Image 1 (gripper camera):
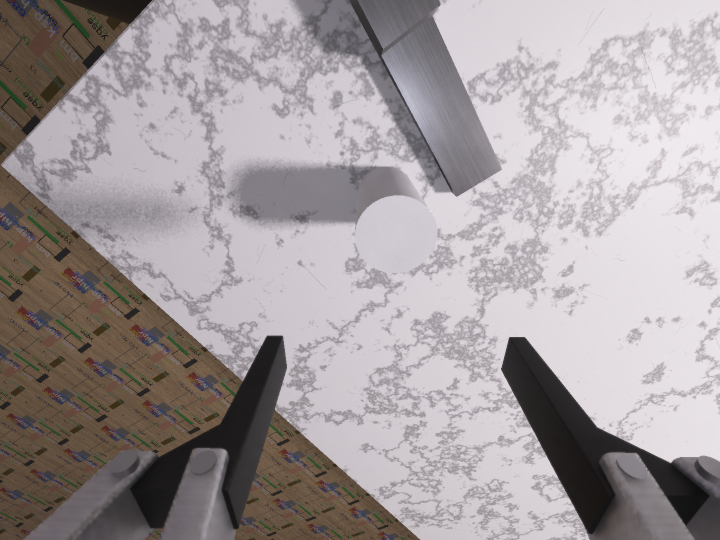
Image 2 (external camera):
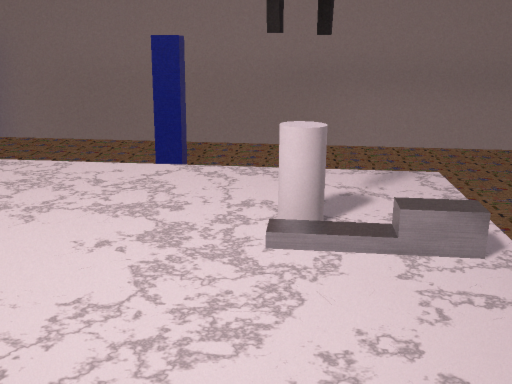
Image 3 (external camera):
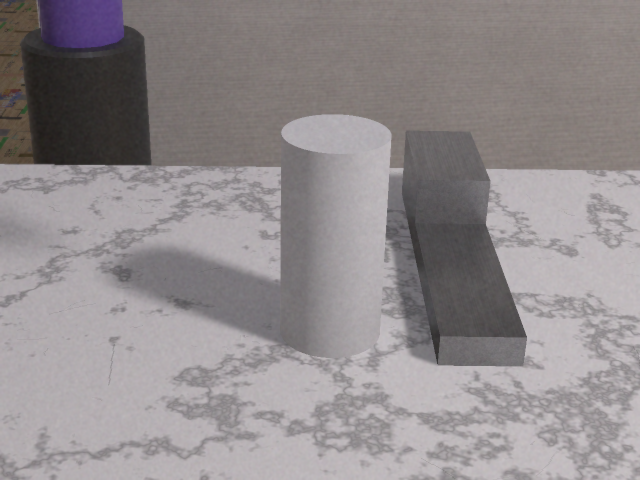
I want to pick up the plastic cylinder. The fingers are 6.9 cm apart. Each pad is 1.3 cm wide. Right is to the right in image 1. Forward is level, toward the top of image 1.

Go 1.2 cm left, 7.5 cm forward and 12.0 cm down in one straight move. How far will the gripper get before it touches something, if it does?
All the way
